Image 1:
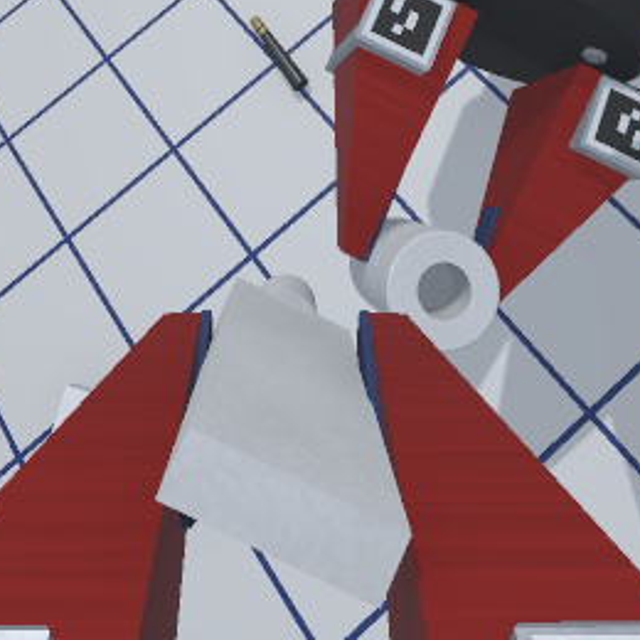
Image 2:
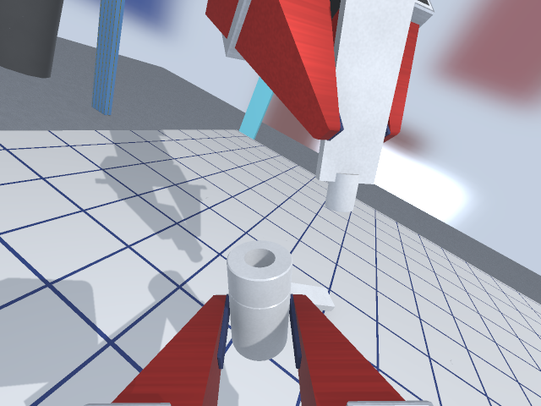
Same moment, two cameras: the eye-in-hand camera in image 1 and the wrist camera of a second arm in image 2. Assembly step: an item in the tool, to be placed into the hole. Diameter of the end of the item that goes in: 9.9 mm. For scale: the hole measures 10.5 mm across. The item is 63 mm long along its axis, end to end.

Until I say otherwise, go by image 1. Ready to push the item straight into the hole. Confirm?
Not yet. Tilt the item's back end 6 degrees right and 4 degrees up in the image, pivoting on its tip. Move the item 3.11 cm right and 0.06 cm down in the image. Then push it straight in.
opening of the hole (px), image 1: [444, 291]
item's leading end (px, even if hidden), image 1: [285, 304]
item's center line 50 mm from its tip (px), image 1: [284, 442]
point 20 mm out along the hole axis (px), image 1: [484, 312]
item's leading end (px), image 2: [338, 207]
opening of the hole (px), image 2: [259, 257]
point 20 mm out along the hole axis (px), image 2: [259, 202]
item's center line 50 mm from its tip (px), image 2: [368, 47]
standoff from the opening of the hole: 1.25 cm
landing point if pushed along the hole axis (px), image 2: [334, 237]
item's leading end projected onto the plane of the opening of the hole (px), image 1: [278, 291]
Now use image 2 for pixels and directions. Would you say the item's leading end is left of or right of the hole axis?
right
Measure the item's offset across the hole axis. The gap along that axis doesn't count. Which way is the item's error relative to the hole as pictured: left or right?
Right
